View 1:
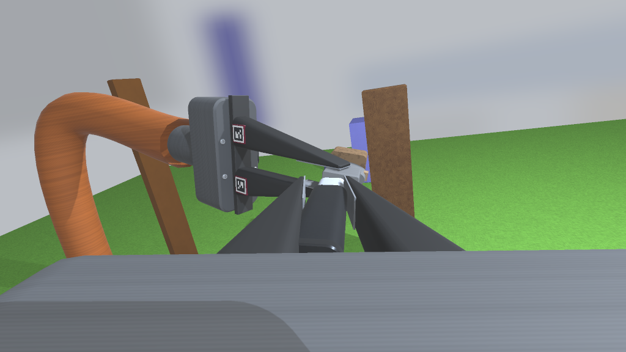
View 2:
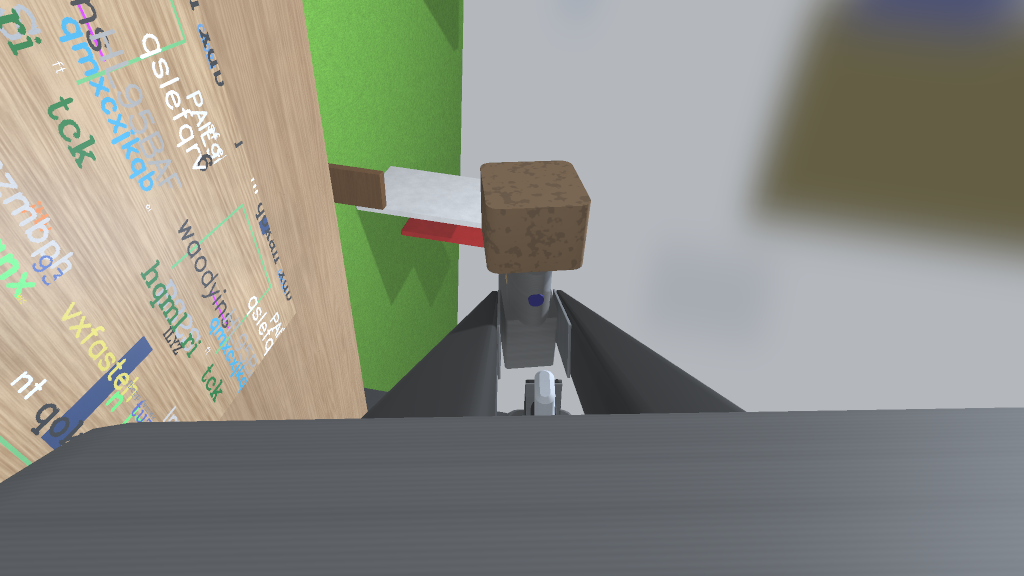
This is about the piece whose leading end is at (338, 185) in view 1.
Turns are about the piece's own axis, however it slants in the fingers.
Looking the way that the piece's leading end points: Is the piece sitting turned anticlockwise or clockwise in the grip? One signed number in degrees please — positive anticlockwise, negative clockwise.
6
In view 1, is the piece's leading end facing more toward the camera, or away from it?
Toward
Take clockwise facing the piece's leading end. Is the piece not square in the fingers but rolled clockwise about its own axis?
Yes
